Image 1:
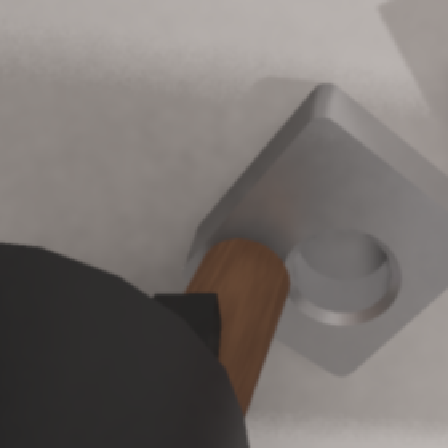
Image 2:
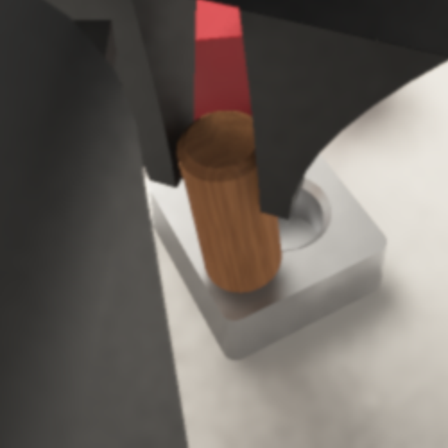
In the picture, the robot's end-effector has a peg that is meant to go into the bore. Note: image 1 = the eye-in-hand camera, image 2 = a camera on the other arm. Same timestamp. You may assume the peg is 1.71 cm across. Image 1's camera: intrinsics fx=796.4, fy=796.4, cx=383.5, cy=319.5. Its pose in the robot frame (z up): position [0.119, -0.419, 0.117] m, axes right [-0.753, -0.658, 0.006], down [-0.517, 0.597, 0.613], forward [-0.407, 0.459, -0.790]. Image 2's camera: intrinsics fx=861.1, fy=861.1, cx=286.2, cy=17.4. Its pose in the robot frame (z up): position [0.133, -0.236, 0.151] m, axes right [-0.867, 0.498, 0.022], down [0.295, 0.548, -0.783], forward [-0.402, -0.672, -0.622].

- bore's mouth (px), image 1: (342, 279)
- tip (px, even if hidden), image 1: (247, 274)
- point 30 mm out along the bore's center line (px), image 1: (335, 383)
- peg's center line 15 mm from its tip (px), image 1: (227, 318)
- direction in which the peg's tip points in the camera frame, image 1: [0.09, -0.56, 0.82]
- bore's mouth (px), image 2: (282, 210)
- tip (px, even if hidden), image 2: (243, 261)
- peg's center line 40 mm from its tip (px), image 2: (222, 144)
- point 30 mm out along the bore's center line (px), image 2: (285, 120)
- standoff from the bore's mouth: 2.4 mm
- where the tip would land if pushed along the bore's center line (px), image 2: (243, 267)
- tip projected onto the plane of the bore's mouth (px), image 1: (248, 267)
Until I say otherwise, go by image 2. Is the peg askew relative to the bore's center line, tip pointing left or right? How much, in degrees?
right, 5 degrees
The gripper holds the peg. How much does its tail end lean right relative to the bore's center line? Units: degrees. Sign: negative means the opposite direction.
-5
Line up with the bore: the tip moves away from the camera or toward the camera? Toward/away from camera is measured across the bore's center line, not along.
away
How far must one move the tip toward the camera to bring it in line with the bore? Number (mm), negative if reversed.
-15.8
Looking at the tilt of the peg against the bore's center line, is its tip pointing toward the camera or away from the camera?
away
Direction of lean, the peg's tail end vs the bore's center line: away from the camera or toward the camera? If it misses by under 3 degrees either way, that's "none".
toward
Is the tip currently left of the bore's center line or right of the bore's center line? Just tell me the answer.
left
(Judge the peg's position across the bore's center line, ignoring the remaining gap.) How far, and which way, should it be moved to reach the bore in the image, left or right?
8.7 mm right
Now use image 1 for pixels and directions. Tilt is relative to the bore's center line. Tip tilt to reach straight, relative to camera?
3° toward the camera.
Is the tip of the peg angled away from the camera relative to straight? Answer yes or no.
yes
